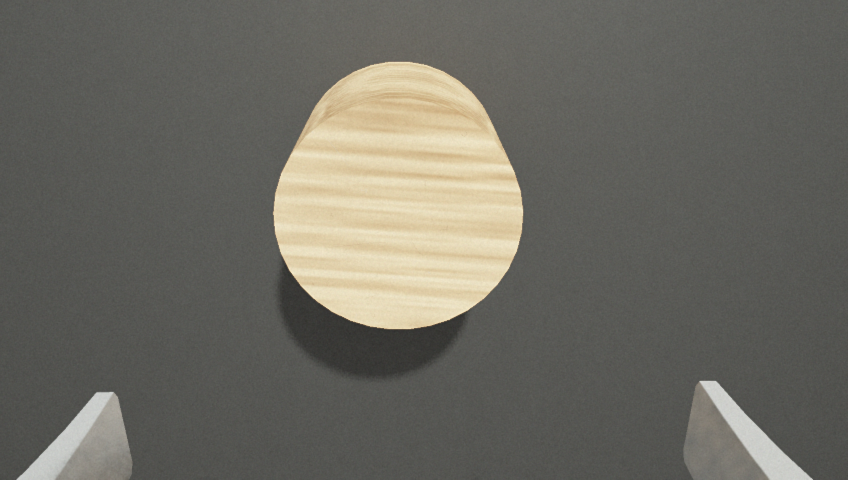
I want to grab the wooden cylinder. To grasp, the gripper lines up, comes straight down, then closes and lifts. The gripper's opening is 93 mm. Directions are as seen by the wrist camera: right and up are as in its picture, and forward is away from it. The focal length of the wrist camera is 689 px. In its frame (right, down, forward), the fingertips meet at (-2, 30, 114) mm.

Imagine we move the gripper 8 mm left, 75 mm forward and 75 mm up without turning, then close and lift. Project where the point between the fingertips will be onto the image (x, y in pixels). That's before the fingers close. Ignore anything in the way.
(387, 78)

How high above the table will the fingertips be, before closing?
32 mm

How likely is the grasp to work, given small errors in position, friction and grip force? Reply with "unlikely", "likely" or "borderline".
unlikely
